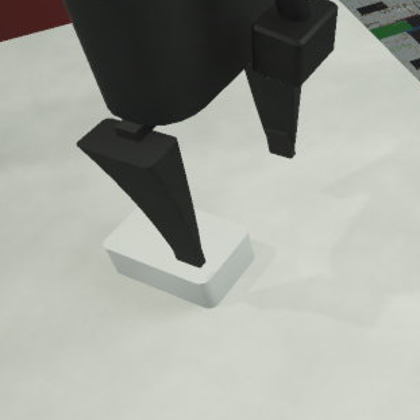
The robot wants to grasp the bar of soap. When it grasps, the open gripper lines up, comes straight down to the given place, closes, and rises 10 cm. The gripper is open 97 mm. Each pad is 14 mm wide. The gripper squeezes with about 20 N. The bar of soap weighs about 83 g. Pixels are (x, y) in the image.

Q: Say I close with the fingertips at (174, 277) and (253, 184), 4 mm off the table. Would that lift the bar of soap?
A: No
